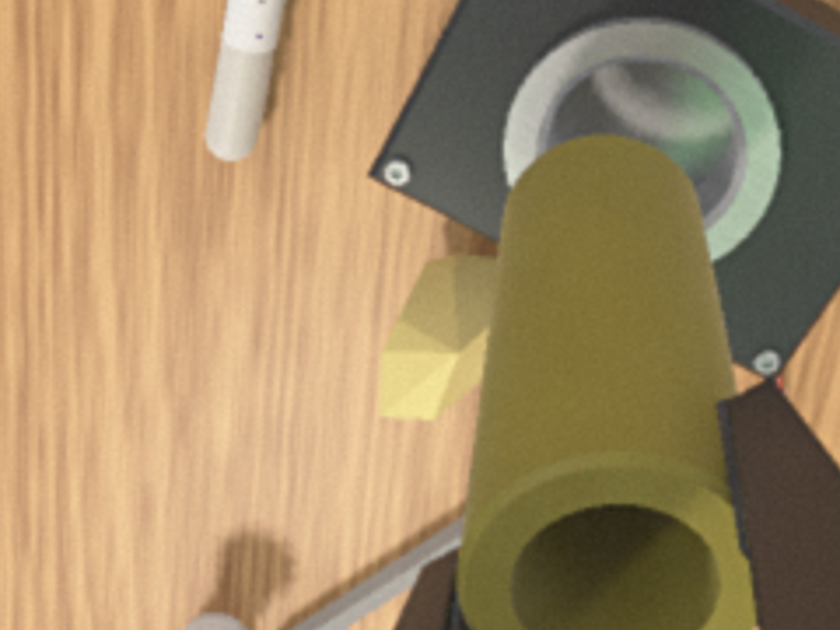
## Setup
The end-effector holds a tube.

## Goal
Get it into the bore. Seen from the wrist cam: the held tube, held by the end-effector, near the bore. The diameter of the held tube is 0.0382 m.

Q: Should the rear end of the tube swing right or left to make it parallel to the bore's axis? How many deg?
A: 4° left

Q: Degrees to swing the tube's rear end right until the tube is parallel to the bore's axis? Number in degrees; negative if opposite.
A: -4

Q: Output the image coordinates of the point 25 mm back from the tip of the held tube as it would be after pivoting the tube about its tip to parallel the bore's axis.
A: (595, 289)

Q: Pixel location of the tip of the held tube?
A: (602, 225)

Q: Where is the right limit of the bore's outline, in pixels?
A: (737, 164)

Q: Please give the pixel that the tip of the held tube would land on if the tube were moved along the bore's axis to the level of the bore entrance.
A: (606, 193)

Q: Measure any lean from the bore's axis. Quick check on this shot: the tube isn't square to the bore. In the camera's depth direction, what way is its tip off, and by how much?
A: Toward the camera, 2°

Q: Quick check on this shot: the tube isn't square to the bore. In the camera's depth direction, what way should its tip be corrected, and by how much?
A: Away from the camera, 2°

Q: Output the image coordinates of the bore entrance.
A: (641, 155)

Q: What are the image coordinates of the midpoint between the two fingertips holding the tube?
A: (616, 500)

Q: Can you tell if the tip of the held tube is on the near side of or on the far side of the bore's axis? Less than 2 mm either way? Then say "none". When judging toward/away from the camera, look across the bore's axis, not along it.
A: far side

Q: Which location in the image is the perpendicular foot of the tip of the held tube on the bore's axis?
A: (639, 186)

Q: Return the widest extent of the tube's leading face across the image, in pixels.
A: 199

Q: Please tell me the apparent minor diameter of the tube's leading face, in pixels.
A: 175

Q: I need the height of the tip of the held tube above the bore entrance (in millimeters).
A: 15.3
